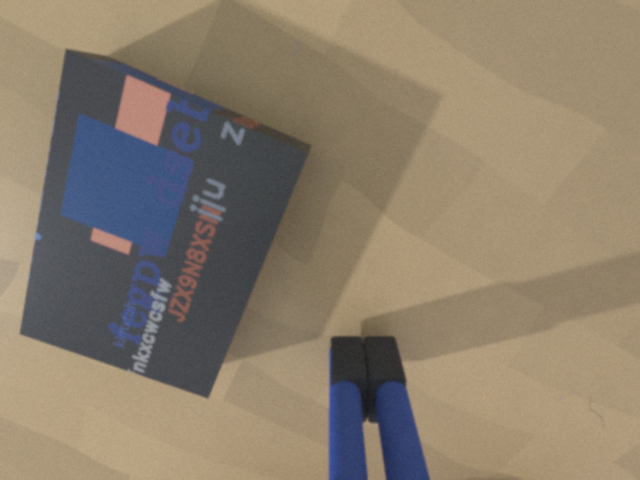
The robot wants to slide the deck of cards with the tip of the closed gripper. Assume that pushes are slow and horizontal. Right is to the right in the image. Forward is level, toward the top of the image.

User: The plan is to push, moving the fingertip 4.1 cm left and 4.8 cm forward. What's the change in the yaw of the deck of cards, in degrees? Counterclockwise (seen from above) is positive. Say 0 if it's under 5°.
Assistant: 25

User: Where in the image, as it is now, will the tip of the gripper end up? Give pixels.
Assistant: (230, 222)

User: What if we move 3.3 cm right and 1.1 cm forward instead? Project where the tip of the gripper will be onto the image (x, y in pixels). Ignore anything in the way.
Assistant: (464, 330)

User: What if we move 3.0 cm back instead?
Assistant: (359, 425)

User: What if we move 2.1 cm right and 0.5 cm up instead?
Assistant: (427, 367)
